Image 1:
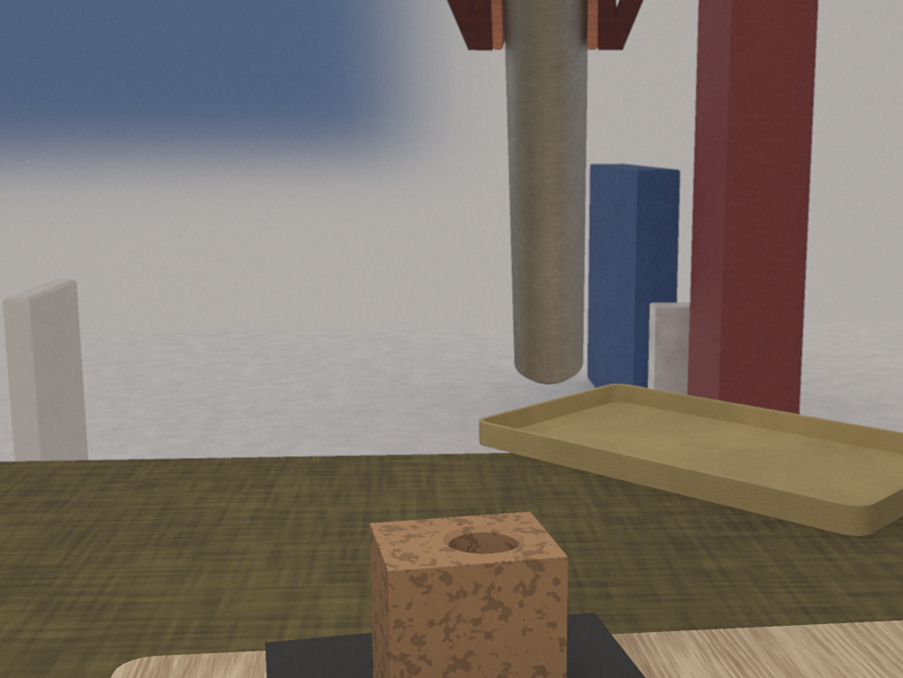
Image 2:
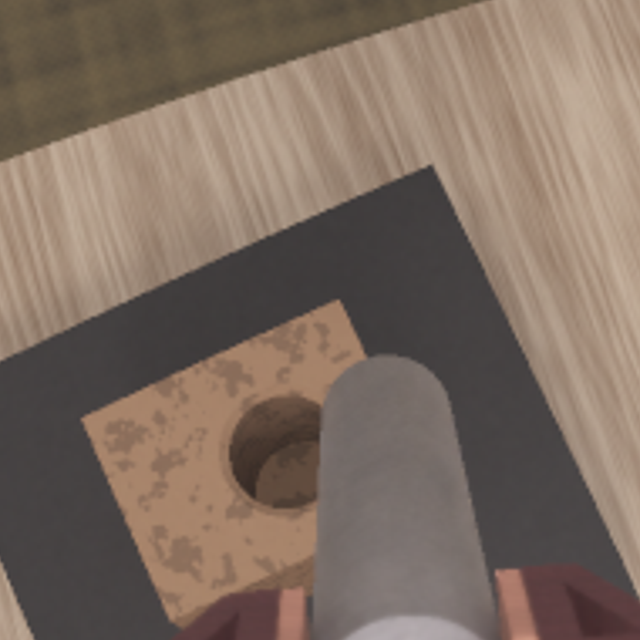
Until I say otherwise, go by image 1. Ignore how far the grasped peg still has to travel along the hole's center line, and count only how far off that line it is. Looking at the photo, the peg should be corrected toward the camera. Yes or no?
No

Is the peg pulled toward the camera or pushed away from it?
pulled

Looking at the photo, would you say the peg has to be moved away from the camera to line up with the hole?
Yes

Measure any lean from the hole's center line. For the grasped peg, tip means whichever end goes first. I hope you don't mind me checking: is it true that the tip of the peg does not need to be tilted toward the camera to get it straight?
No

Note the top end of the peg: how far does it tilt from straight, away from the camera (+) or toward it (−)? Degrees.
-26°

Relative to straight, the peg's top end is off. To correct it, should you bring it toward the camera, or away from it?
away

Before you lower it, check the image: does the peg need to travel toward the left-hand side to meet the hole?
Yes

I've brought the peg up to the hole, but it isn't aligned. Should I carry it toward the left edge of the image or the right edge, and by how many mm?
The left edge, 15 mm

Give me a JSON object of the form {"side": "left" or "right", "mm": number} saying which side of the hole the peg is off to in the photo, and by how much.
{"side": "right", "mm": 15}
